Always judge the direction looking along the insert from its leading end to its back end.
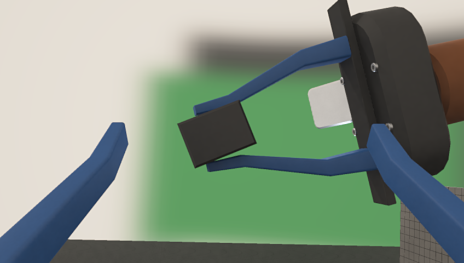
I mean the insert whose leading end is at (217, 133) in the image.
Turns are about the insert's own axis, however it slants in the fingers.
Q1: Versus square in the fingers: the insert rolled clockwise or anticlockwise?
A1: anticlockwise
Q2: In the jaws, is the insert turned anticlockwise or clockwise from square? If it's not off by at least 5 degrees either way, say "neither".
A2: anticlockwise
